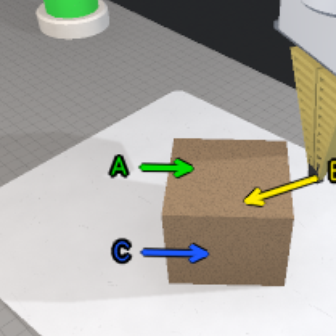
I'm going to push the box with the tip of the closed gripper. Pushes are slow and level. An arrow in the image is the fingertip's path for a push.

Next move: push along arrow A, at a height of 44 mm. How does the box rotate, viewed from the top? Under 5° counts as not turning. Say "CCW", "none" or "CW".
CW
